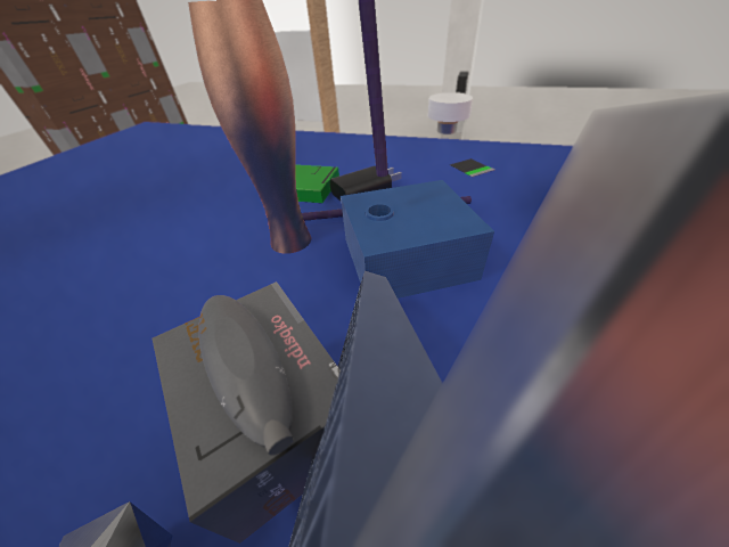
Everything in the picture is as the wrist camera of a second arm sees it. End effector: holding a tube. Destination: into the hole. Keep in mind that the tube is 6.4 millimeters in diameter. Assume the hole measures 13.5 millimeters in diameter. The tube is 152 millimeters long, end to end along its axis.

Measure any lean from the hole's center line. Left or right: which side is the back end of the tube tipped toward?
Left

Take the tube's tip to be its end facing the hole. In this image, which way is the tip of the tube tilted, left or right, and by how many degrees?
Right, 4 degrees

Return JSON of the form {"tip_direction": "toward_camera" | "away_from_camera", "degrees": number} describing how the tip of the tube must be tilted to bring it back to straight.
{"tip_direction": "toward_camera", "degrees": 4}

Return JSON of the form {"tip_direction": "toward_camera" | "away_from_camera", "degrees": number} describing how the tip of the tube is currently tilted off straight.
{"tip_direction": "away_from_camera", "degrees": 4}

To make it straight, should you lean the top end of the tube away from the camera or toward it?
away

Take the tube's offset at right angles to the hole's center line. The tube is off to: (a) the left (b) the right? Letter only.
b

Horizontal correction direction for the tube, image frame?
left
